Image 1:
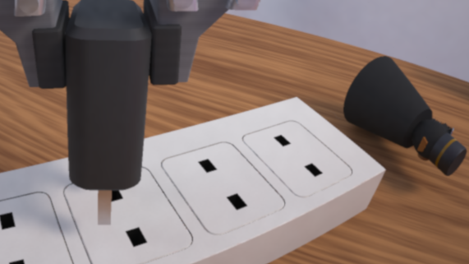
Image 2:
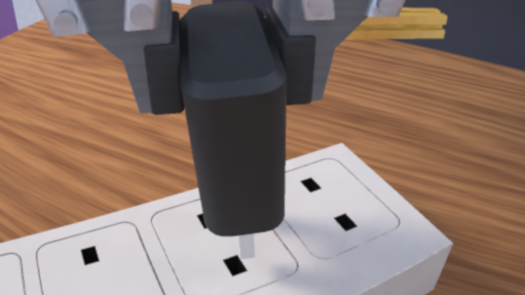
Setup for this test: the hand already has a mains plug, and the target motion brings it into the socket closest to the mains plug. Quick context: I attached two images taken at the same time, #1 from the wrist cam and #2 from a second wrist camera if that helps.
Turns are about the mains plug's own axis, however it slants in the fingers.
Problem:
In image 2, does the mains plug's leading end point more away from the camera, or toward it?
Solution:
away

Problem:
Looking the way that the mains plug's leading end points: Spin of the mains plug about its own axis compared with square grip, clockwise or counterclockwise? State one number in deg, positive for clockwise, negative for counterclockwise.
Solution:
-0.2

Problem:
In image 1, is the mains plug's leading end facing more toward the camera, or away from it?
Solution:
away

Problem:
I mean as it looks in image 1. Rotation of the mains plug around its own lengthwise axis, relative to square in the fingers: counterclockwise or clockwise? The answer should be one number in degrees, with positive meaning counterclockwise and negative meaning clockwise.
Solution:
0.2
